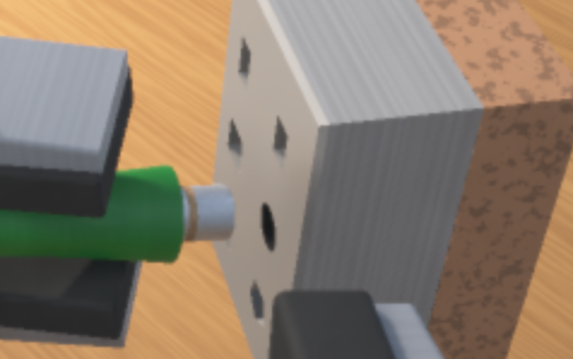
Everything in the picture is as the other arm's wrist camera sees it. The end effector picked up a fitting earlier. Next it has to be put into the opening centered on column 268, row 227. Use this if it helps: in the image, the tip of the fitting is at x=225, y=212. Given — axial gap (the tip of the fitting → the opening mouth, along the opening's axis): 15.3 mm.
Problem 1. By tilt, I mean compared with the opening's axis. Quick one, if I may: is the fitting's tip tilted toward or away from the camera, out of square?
Away
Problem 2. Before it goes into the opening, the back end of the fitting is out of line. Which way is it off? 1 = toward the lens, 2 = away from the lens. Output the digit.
1
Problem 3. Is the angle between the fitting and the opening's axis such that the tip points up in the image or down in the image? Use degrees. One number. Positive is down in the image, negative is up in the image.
5
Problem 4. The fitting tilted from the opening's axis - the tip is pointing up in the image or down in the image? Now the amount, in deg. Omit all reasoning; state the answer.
Down, 5 degrees
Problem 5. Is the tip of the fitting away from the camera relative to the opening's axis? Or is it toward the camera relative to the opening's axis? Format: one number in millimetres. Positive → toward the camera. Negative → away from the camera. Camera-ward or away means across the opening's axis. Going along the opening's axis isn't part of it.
33.9
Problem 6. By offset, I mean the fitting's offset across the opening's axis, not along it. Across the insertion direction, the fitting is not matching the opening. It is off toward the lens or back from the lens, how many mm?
Toward the lens, 33.9 mm.
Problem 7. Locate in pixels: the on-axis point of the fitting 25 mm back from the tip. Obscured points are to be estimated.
x=53, y=216
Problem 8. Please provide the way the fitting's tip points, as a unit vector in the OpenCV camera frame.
[0.98, 0.01, 0.21]
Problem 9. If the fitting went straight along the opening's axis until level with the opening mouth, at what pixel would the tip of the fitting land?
x=330, y=200
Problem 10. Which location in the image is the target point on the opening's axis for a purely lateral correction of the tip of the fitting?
x=178, y=237
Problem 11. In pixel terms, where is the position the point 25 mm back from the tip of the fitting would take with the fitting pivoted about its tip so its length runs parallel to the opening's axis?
x=51, y=232
